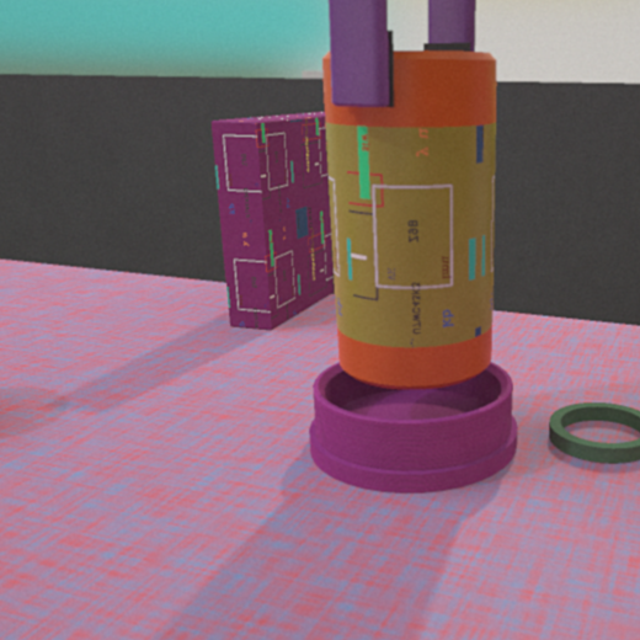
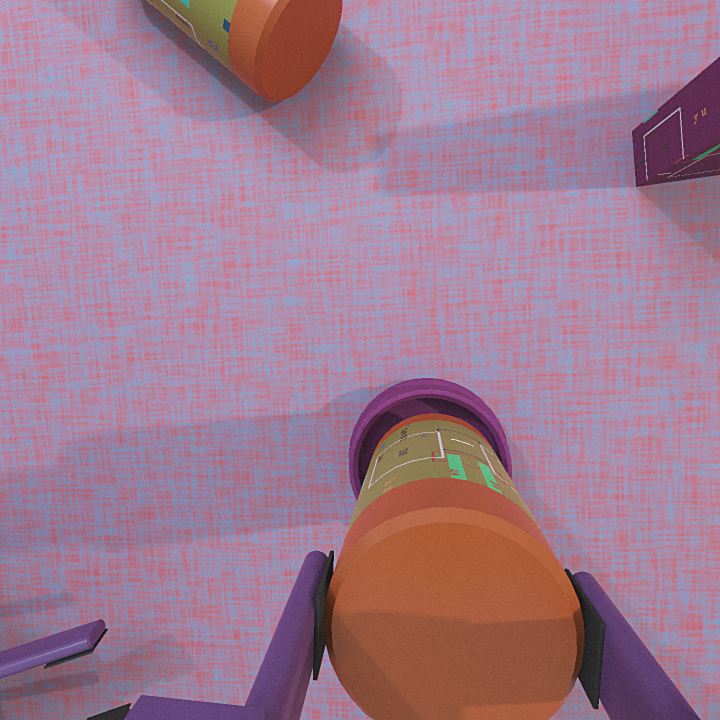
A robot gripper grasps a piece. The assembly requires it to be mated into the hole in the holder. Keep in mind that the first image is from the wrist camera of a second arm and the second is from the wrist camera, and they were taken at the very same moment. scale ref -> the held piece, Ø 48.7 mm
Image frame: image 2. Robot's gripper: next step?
It's lined up and straight, so slide it straight in.
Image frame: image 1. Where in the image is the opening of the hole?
(413, 380)
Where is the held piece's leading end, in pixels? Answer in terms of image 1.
(415, 362)
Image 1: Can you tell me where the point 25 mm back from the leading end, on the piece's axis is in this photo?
(414, 287)
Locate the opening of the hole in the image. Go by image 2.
(429, 470)
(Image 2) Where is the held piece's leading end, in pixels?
(433, 475)
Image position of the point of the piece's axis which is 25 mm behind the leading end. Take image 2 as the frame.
(436, 500)
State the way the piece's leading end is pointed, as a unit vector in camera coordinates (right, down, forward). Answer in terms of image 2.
[0.12, -0.08, 0.99]
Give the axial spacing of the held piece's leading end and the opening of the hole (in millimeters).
5.8
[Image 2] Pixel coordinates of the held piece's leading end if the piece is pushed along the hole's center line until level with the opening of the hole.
(432, 470)
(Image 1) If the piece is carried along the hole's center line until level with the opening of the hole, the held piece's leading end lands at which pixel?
(416, 379)
